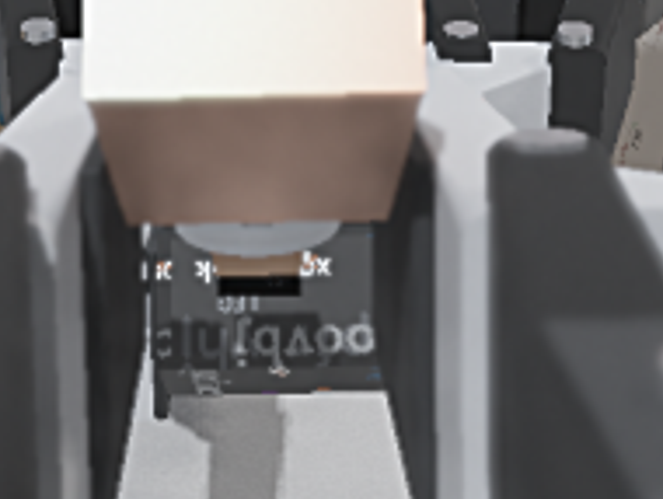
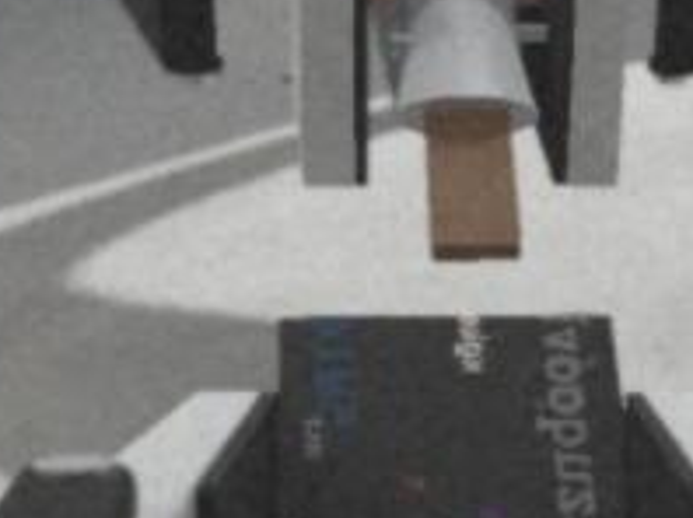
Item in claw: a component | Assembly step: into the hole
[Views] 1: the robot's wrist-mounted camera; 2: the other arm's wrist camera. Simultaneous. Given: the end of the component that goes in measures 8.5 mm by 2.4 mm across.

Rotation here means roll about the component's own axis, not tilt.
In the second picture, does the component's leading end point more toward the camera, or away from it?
toward

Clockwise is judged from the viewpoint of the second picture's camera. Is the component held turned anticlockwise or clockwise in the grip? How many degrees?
0.0°

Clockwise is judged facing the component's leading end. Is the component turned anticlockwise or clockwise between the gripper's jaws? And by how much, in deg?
0.0°
